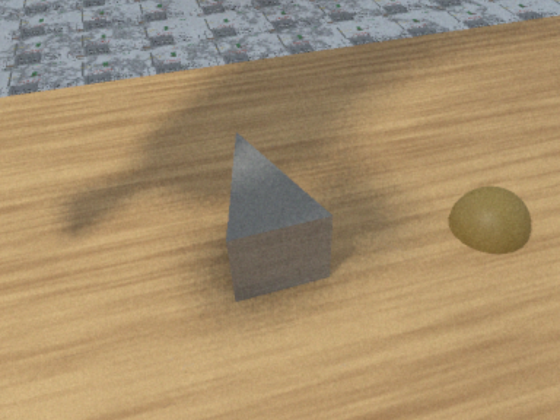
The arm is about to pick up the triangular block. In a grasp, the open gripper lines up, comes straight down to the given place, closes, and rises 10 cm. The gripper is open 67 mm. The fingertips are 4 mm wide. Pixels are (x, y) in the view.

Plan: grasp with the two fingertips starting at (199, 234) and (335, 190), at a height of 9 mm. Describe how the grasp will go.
It's held firmly, and lifts cleanly.
